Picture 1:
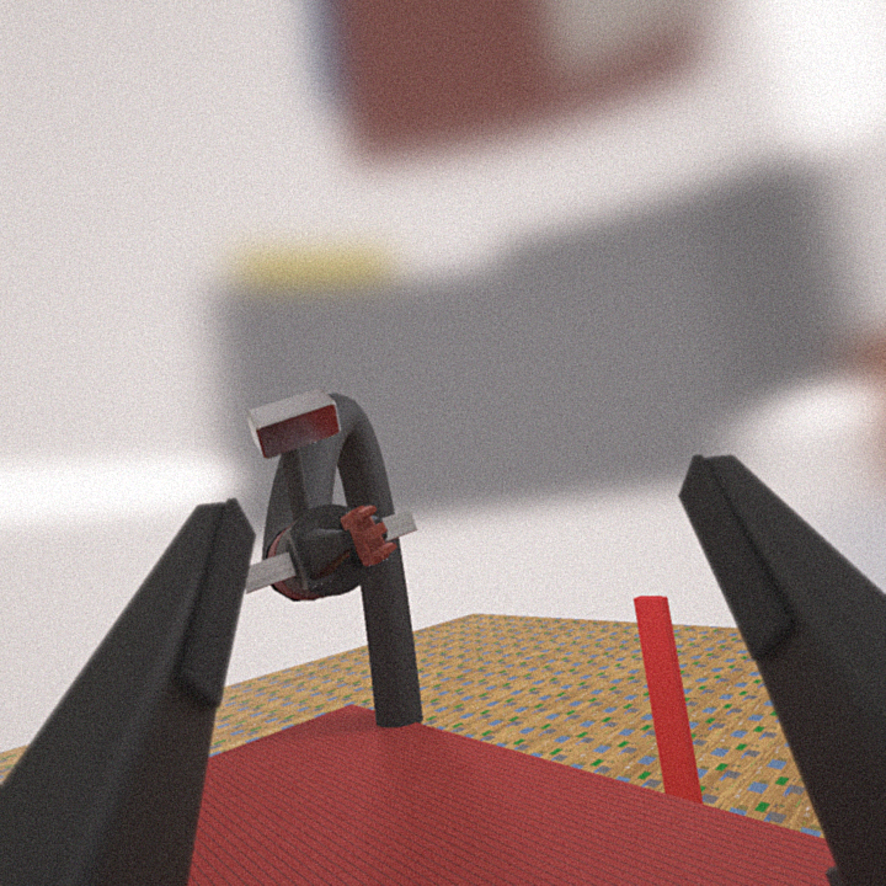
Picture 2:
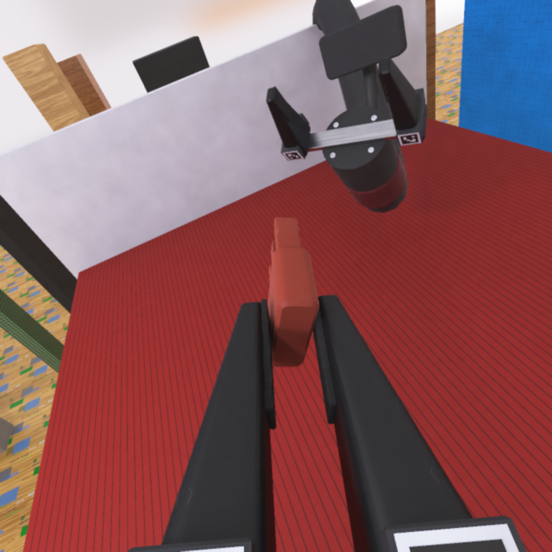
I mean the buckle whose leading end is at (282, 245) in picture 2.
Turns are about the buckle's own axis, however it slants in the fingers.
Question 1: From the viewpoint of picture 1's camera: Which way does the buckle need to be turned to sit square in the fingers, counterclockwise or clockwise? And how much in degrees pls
Clockwise, 9°
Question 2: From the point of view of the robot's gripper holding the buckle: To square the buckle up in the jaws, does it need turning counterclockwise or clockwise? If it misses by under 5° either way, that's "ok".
Counterclockwise
